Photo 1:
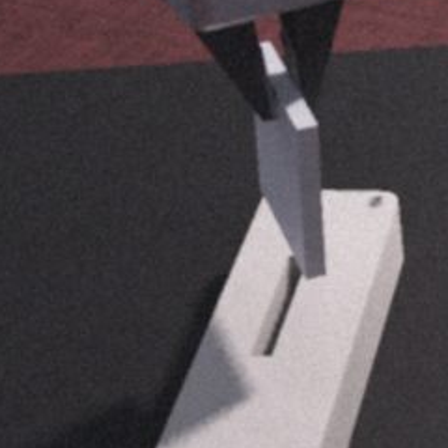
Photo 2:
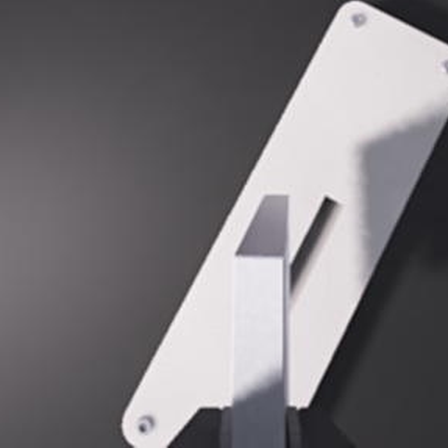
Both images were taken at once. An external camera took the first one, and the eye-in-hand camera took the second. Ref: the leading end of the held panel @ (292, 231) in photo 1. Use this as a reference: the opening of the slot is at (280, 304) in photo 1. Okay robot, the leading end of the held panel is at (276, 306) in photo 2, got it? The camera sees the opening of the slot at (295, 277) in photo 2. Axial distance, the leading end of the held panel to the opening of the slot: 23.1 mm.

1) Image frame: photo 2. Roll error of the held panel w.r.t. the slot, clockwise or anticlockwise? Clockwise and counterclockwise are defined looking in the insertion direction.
anticlockwise
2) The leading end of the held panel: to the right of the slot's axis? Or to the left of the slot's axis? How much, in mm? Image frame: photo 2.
4.8 mm left
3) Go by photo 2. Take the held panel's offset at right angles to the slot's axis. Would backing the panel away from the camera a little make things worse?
No
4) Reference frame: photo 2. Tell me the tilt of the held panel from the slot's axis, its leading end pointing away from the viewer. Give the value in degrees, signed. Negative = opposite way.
1.6
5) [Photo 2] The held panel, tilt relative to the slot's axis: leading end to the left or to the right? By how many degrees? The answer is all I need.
2.6 deg right
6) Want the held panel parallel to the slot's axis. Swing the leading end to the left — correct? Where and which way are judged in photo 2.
yes
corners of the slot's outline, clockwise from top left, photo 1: (288, 255), (309, 255), (271, 356), (249, 356)
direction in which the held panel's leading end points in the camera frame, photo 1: [-0.05, 0.86, 0.51]
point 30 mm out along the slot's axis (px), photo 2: (304, 339)
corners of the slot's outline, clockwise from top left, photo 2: (325, 194), (344, 205), (264, 364), (245, 352)
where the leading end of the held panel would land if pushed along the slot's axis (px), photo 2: (276, 266)
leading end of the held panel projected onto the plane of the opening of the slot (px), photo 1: (302, 304)
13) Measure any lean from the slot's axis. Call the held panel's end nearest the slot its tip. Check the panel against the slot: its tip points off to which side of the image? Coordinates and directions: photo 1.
Left
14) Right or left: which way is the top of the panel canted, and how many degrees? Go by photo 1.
Right, 2.9 degrees
